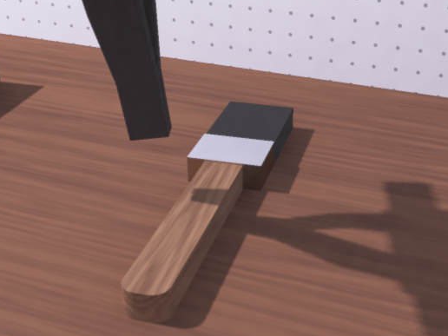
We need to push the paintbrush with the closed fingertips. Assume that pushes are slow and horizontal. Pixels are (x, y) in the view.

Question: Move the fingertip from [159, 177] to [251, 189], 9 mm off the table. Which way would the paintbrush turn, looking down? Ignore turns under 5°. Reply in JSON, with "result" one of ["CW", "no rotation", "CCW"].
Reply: {"result": "CCW"}
